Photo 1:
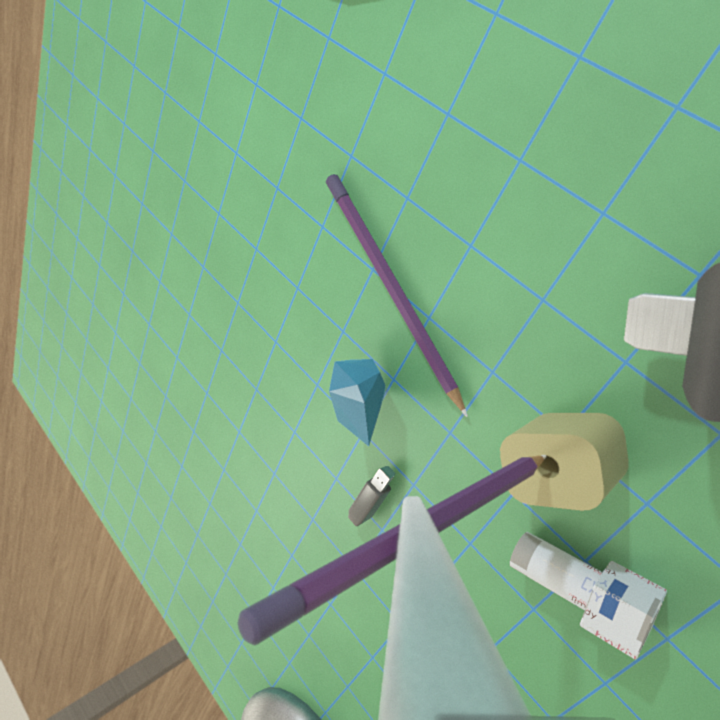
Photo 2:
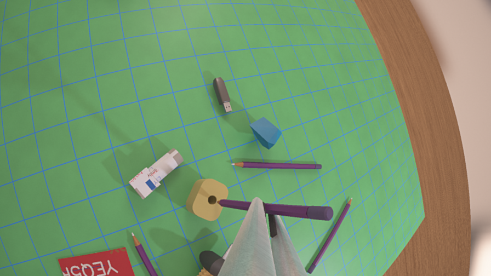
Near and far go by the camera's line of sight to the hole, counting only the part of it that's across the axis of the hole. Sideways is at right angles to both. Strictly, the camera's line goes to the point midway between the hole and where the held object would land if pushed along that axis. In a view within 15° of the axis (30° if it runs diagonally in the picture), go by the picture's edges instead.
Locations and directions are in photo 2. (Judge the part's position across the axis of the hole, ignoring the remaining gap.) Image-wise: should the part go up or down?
Up
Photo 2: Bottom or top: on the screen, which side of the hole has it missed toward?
bottom
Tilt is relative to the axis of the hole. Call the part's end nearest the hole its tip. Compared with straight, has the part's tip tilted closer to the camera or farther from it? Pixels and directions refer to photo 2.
Closer to the camera.
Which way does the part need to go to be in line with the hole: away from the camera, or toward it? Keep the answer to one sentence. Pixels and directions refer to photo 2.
It needs to go toward the camera.
